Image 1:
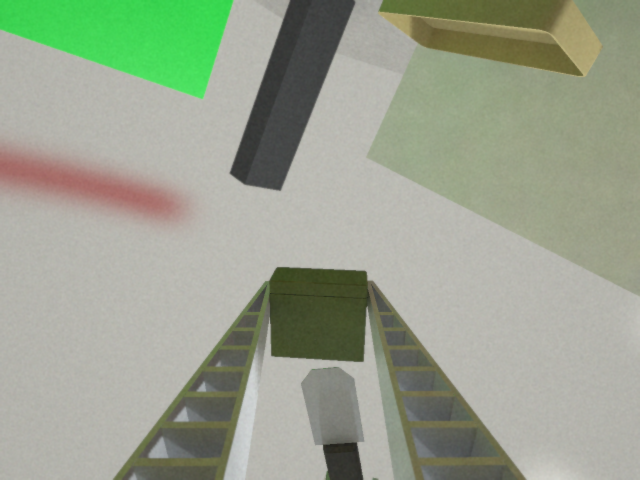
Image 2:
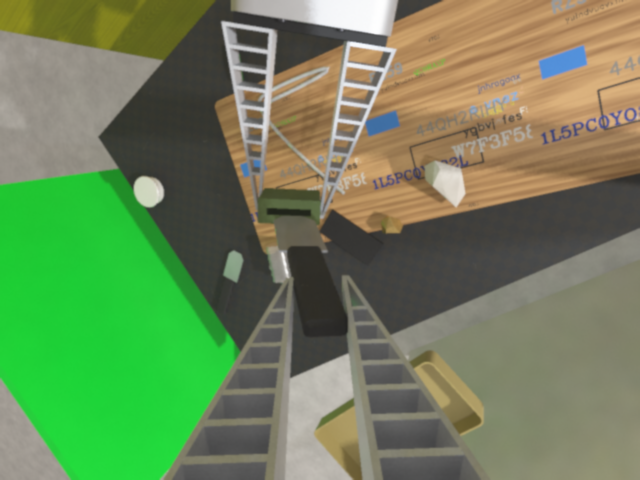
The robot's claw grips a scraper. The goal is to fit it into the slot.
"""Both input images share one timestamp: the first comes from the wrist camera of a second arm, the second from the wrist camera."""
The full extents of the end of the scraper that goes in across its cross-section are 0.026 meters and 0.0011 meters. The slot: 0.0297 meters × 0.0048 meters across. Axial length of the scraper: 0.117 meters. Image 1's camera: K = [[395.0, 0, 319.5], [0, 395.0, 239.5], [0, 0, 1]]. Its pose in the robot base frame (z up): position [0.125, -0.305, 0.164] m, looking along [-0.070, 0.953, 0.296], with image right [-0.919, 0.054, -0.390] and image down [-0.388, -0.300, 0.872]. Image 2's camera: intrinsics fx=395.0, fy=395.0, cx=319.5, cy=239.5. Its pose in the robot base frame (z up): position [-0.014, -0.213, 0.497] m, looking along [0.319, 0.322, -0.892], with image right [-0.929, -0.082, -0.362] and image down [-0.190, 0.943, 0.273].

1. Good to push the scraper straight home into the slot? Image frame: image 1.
No. Swing the scraper's tail end 10° left and 6° toward the camera, pivoting on its leading end. Shift the scraper 3.2 mm left. Then slide it straight in.
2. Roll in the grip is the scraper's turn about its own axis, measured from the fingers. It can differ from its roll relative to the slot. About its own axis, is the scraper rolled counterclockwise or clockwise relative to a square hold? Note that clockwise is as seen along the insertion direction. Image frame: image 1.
clockwise
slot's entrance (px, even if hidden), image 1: (318, 348)
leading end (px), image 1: (324, 368)
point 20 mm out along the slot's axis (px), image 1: (317, 385)
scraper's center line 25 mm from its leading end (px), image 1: (332, 407)
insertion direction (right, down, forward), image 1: [0.01, -0.96, -0.29]
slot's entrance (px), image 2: (288, 212)
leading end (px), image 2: (292, 216)
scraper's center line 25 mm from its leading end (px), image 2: (297, 232)
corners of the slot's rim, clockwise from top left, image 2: (266, 207), (311, 209), (311, 216), (266, 214)
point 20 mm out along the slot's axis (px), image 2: (287, 220)
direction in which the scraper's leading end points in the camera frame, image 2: [-0.17, -0.43, 0.89]
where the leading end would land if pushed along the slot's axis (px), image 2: (293, 212)
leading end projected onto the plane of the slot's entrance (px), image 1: (325, 349)
